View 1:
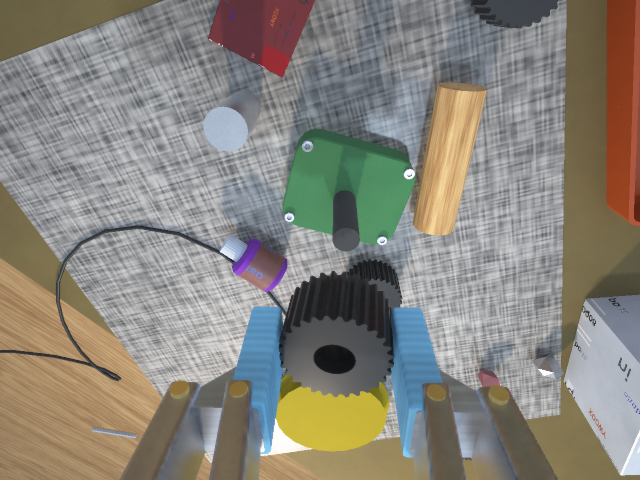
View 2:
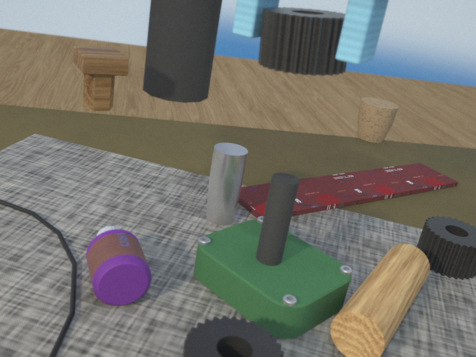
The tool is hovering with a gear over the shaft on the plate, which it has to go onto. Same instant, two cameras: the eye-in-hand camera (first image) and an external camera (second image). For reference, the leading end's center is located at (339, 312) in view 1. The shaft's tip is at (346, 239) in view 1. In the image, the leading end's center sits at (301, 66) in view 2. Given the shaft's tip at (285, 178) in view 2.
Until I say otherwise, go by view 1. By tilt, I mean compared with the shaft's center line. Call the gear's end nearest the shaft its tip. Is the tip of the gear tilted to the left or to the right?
The tip is tilted to the right.

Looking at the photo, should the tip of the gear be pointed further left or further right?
It should be pointed further left.

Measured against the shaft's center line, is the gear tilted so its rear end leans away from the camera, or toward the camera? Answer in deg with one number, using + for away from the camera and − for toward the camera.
1

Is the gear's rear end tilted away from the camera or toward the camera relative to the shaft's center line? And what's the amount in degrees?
Away, 1 deg

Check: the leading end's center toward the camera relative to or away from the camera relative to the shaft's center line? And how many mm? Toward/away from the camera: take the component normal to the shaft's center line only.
0 mm
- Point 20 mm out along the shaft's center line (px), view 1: (347, 264)
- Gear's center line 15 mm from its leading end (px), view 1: (336, 344)
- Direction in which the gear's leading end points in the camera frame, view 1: [0.12, -0.53, 0.84]
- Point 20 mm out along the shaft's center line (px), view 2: (294, 136)
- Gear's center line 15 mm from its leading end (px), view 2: (306, 28)
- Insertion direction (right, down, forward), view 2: [-0.16, 0.90, 0.40]
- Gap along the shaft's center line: 50 mm
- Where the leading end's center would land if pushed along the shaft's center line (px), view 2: (279, 176)
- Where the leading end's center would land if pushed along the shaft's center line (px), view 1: (338, 239)
